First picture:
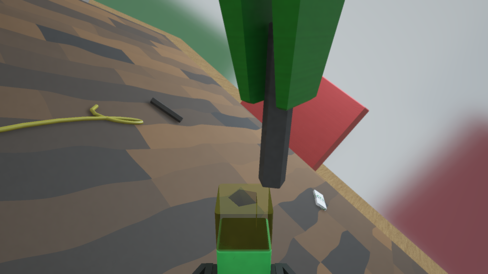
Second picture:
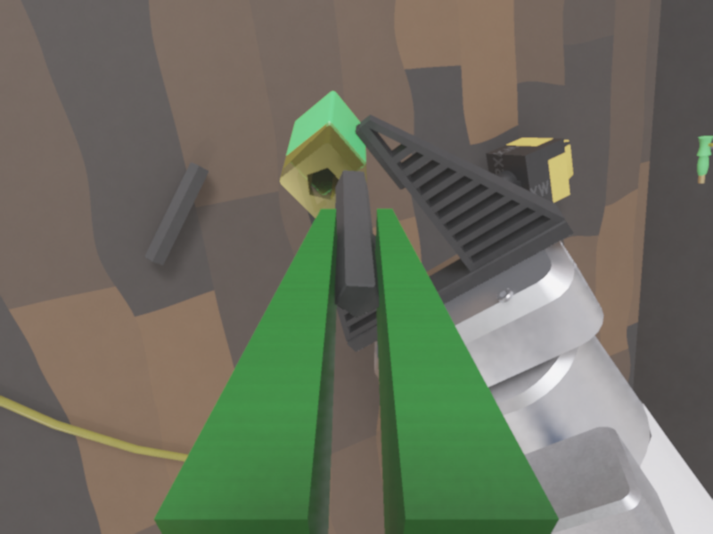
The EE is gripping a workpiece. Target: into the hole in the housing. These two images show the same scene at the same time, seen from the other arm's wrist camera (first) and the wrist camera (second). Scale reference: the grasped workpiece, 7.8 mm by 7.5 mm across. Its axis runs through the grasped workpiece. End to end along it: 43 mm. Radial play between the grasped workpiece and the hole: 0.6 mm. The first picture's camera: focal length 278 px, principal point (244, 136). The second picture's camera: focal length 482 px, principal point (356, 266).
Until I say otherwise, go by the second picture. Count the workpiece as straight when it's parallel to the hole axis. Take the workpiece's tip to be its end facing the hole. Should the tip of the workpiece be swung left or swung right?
It should be swung right.

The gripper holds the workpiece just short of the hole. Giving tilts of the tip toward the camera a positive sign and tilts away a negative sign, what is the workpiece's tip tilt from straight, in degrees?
-1.7°

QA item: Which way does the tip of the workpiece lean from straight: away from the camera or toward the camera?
The tip leans 1.7° away from the camera.

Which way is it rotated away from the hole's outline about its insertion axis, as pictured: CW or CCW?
CW

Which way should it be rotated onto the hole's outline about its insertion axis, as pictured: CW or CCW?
CCW

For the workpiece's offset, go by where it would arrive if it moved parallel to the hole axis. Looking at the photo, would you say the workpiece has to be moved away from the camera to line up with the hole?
Yes

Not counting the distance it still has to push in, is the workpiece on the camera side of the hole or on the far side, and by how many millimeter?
On the camera side, 4.2 mm.

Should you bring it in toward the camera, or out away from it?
Out away from it

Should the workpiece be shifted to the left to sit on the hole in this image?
Yes
